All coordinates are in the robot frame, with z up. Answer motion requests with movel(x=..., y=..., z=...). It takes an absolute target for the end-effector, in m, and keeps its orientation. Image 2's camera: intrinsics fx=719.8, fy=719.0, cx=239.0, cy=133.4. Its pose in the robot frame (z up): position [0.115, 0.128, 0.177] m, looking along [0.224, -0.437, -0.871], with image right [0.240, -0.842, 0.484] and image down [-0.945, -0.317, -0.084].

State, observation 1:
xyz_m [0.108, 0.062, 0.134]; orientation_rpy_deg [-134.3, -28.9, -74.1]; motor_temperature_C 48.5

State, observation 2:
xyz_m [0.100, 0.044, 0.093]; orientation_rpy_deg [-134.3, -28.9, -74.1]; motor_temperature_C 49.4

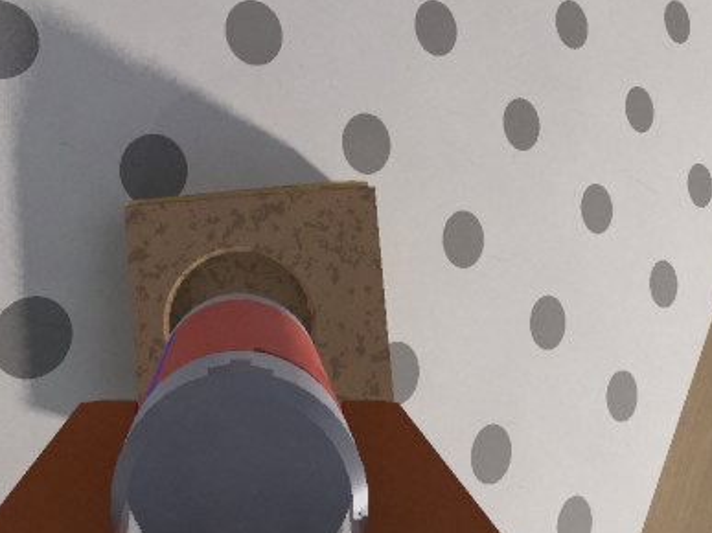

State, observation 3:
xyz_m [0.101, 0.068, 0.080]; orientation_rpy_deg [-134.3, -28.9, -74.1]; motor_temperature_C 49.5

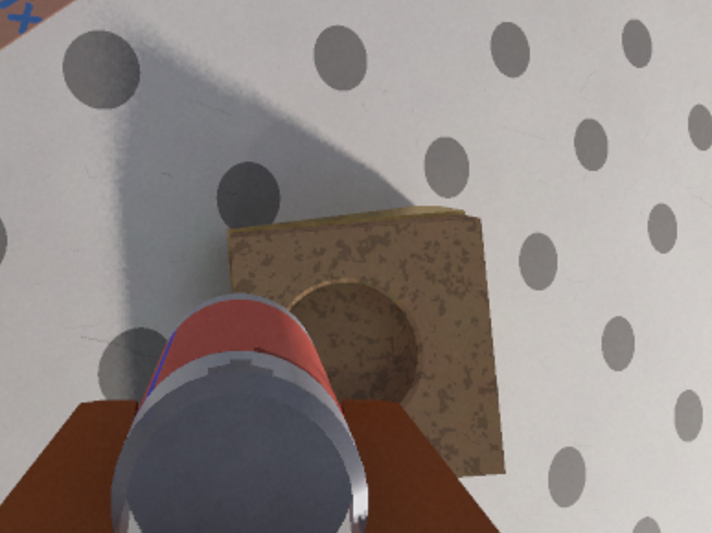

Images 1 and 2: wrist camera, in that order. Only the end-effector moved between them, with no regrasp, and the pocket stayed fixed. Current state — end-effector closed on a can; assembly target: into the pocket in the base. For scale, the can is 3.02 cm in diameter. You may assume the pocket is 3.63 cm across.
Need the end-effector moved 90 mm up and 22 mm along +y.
movel(x=0.101, y=0.090, z=0.170)

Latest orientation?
[-134.3, -28.9, -74.1]

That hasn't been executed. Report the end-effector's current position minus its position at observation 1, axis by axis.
[-0.007, 0.006, -0.054]
